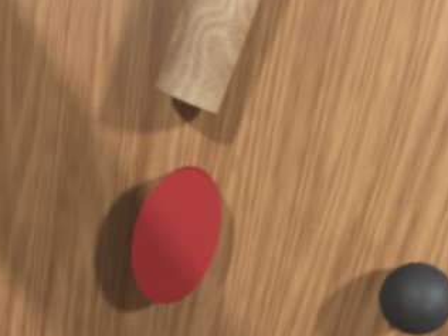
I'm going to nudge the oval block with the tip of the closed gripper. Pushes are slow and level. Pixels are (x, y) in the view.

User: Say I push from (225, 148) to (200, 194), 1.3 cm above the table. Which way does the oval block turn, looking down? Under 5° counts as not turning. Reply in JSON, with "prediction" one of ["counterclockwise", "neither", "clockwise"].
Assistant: {"prediction": "neither"}
